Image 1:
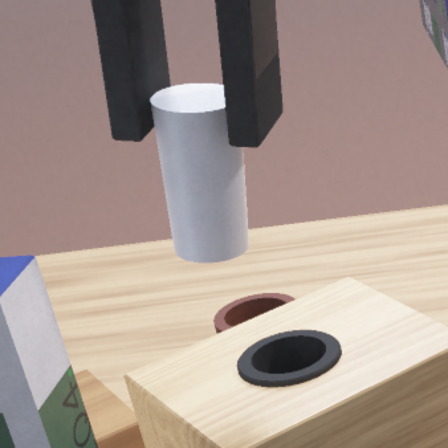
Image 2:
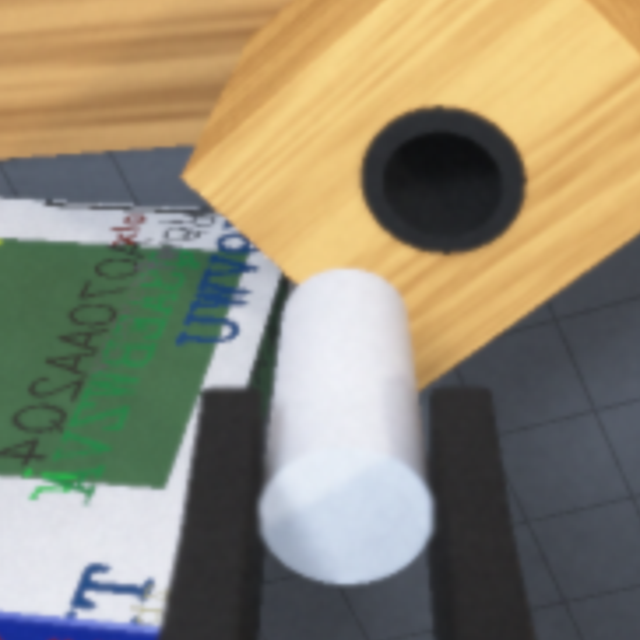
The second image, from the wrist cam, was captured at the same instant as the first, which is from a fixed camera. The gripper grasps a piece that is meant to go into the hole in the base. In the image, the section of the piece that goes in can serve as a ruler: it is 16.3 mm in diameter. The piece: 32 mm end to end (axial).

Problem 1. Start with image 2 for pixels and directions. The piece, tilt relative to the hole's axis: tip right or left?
Left
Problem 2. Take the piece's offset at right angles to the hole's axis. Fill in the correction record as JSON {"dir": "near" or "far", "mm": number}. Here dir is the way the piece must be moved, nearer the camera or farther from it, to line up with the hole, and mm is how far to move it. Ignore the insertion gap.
{"dir": "near", "mm": 4.8}
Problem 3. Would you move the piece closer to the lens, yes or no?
Yes
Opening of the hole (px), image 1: x=288, y=354
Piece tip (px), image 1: x=211, y=246
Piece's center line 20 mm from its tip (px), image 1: x=202, y=156
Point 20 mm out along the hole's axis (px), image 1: x=270, y=273
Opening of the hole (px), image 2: x=442, y=184
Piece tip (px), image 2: x=345, y=322
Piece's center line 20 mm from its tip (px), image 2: x=345, y=432
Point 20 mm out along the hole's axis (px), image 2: x=432, y=263
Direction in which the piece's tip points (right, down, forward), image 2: [0.00, -0.36, 0.93]
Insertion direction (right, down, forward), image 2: [0.13, -0.36, 0.93]
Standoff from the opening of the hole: 2.88 cm
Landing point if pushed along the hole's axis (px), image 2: x=371, y=202
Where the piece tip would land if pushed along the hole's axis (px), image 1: x=241, y=364
